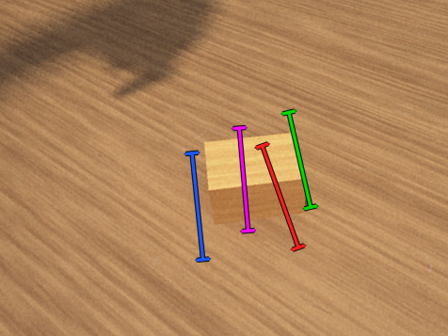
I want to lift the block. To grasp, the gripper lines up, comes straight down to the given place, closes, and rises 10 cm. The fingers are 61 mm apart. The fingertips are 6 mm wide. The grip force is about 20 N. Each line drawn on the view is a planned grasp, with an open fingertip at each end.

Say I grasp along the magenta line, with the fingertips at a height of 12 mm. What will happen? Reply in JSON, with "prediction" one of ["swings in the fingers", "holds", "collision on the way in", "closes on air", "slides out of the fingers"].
{"prediction": "holds"}
